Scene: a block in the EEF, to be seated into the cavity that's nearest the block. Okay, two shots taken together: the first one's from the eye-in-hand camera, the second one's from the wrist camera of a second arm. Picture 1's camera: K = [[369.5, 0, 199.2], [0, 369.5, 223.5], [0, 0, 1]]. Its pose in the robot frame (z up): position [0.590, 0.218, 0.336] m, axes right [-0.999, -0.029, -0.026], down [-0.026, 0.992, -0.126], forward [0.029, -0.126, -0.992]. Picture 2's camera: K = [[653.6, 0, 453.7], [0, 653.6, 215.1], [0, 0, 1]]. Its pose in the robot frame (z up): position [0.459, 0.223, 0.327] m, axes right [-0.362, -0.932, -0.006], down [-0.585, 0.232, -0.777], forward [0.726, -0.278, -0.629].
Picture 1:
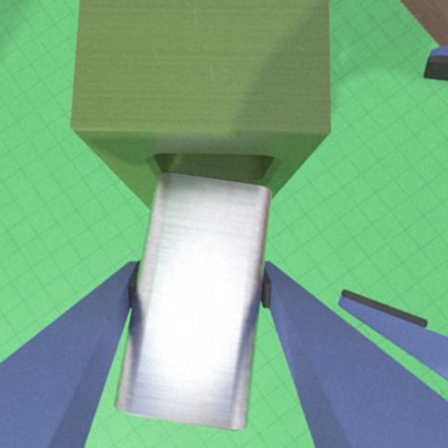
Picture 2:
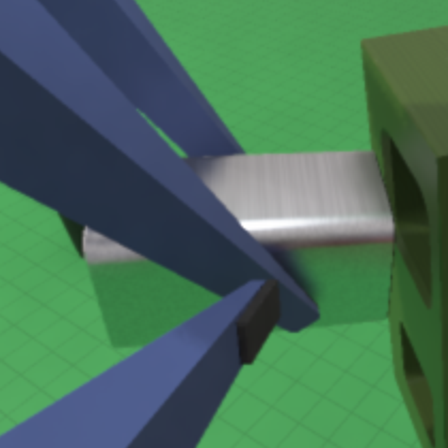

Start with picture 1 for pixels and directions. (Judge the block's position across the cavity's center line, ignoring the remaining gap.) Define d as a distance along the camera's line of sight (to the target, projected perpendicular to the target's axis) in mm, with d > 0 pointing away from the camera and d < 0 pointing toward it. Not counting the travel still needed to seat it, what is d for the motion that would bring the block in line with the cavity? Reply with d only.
-3.5
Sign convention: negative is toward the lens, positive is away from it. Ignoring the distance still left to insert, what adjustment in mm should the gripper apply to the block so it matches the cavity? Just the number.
-3.5
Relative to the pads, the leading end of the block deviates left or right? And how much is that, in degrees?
right, 8°
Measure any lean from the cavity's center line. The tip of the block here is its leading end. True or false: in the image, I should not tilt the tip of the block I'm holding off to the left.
False
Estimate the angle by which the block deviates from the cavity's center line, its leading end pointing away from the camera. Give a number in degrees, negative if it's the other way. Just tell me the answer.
7
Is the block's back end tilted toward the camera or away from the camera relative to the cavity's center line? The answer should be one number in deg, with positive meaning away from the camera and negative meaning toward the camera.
-7
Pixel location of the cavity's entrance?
(213, 173)
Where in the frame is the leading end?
(212, 196)
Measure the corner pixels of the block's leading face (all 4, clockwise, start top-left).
(156, 169), (273, 186), (255, 217), (165, 204)
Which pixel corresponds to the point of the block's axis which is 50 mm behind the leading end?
(189, 351)
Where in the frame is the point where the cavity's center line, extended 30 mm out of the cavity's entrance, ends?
(210, 264)
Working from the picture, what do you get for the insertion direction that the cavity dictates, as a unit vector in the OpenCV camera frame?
[0.03, -0.99, 0.13]
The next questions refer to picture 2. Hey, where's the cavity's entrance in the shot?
(405, 218)
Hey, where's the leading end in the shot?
(380, 234)
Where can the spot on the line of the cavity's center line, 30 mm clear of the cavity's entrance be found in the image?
(292, 245)
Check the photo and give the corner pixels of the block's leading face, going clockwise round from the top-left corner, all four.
(373, 144), (396, 225), (387, 326), (367, 241)
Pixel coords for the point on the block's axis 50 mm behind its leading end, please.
(178, 248)
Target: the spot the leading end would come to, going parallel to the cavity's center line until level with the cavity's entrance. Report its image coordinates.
(406, 227)
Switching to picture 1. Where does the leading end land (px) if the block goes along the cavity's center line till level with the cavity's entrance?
(212, 175)
